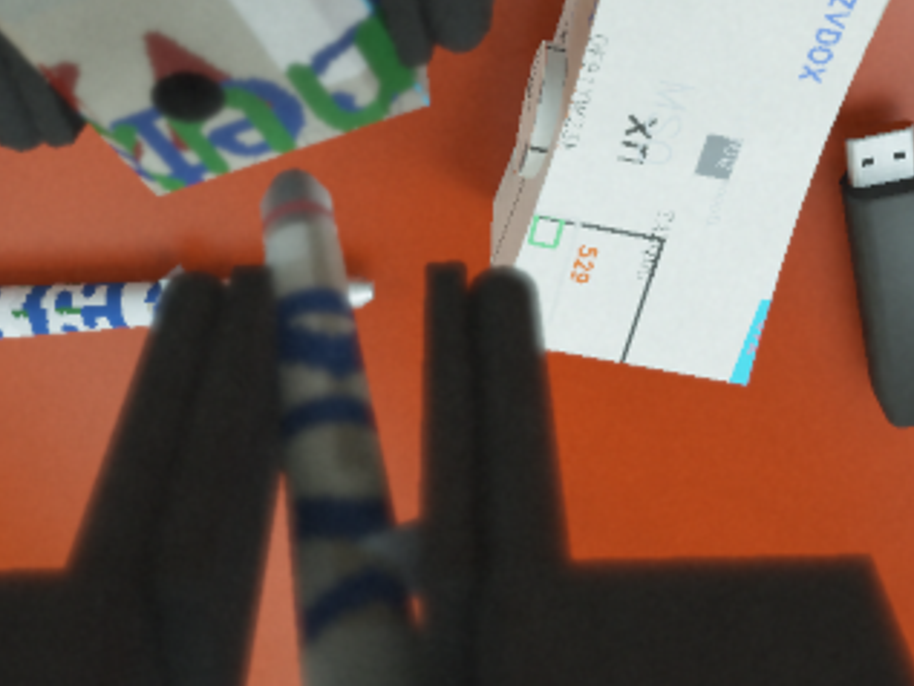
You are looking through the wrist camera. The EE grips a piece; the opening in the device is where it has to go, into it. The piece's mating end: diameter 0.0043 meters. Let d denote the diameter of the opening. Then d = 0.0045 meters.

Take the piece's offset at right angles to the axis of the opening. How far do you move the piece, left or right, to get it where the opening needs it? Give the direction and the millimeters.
6.5 mm left
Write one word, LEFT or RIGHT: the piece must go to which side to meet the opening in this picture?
LEFT
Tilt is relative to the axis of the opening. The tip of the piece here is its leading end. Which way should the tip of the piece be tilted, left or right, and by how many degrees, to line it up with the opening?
Right, 6 degrees
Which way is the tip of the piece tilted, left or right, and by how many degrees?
Left, 6 degrees
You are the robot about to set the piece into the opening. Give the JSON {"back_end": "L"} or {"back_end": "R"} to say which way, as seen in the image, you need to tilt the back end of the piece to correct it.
{"back_end": "L"}
